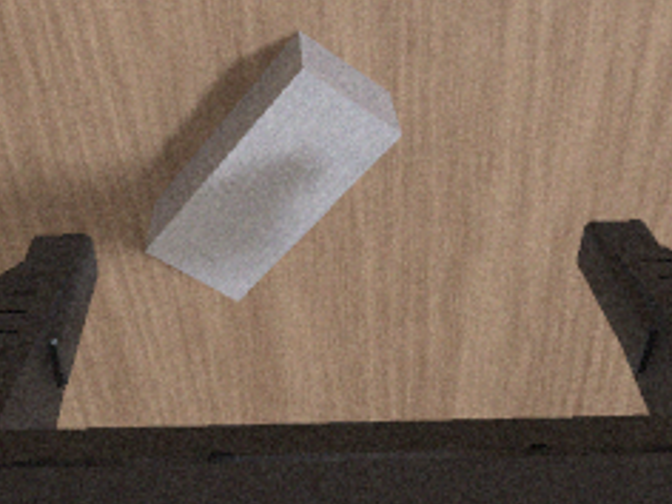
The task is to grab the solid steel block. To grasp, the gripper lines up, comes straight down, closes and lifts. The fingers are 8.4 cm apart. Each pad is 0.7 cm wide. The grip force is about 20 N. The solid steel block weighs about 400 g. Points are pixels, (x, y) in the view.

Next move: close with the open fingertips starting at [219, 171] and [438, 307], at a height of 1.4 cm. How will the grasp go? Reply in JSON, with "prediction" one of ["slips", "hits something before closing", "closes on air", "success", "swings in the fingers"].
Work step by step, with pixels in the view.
Way in: a finger hits the solid steel block at [206, 197].
Answer: {"prediction": "hits something before closing"}
